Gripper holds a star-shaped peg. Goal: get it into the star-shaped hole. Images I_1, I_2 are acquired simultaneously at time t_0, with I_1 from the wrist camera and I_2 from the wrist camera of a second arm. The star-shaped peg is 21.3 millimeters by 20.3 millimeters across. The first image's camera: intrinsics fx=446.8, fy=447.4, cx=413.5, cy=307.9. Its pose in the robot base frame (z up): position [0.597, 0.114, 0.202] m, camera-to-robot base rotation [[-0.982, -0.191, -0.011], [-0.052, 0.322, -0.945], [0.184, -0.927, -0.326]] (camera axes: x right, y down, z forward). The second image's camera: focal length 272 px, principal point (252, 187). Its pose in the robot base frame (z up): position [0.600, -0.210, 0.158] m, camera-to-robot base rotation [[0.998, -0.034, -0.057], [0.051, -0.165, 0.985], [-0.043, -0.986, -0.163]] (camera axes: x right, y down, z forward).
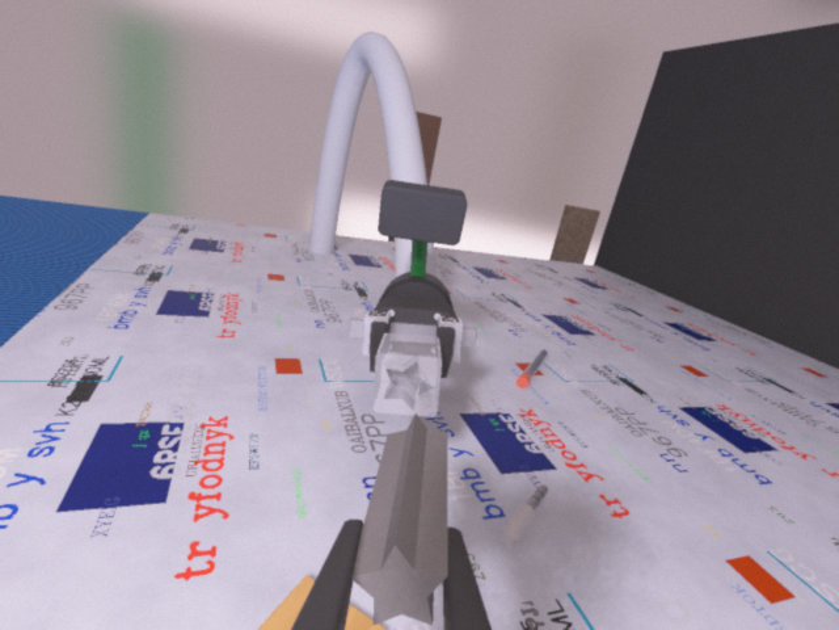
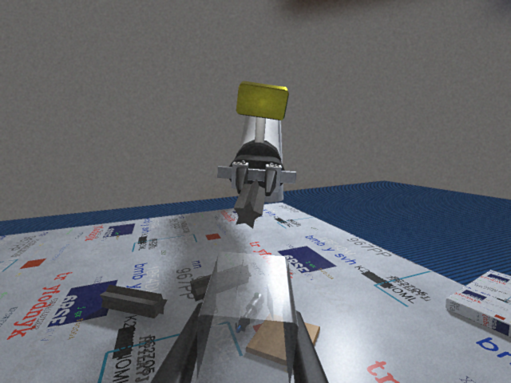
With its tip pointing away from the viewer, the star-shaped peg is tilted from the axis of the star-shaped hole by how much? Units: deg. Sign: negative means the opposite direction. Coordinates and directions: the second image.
-0.4

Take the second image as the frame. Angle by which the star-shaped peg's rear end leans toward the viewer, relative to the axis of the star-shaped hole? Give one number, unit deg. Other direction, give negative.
-0.4

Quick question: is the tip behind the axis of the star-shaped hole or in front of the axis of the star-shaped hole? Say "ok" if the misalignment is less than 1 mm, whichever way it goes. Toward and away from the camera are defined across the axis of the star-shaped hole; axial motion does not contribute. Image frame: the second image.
in front

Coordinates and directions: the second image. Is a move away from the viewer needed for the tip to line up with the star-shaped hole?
yes

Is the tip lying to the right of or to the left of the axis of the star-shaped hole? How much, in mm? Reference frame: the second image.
left, 6.8 mm

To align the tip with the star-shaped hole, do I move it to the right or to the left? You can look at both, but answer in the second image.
right

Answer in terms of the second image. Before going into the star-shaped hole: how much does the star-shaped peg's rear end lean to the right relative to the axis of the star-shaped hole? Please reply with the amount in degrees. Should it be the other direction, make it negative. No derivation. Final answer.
2.5

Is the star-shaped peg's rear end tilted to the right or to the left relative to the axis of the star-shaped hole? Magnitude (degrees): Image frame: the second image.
right, 2.5°

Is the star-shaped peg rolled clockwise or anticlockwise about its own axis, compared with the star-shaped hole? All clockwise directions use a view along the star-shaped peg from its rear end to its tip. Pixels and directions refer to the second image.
anticlockwise
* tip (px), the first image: (418, 442)
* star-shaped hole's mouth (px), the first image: (406, 385)
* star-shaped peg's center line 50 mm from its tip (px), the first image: (405, 543)
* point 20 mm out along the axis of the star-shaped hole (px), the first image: (404, 401)
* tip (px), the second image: (247, 215)
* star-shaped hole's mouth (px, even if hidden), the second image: (250, 283)
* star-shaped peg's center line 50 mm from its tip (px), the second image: (252, 194)
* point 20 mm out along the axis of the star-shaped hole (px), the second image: (252, 260)
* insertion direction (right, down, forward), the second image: [-0.04, 0.29, -0.96]
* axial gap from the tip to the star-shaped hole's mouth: 68.3 mm
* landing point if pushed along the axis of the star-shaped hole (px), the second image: (238, 271)
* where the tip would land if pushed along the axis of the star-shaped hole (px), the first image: (420, 375)

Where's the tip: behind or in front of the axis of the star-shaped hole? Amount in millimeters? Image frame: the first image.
in front, 6.1 mm

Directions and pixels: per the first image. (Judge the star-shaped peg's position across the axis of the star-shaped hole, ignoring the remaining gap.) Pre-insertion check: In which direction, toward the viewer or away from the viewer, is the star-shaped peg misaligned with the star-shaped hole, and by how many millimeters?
Toward the viewer, 6.1 mm

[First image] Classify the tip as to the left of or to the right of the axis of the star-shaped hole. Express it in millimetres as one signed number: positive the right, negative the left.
6.6

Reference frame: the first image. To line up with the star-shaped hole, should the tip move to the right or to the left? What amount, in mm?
left, 6.6 mm
